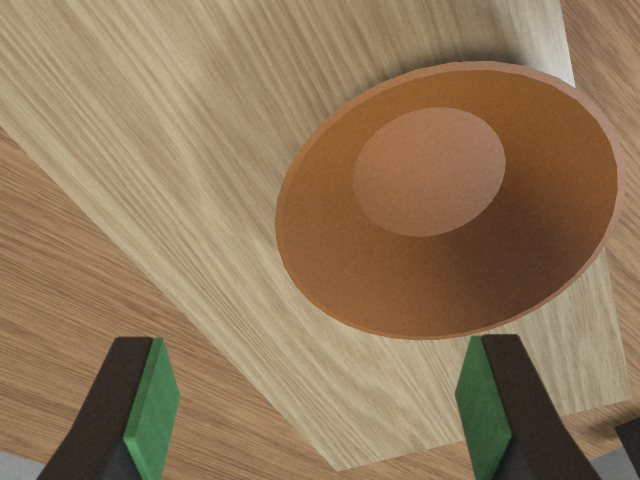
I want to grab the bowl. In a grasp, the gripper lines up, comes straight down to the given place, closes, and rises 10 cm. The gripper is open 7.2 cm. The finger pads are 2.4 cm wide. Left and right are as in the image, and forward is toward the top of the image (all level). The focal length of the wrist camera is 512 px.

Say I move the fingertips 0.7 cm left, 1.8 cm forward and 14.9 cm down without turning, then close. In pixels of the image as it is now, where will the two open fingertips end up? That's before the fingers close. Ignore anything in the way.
(221, 71) and (380, 70)

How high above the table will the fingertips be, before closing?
2.1 cm

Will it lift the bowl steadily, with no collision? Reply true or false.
false
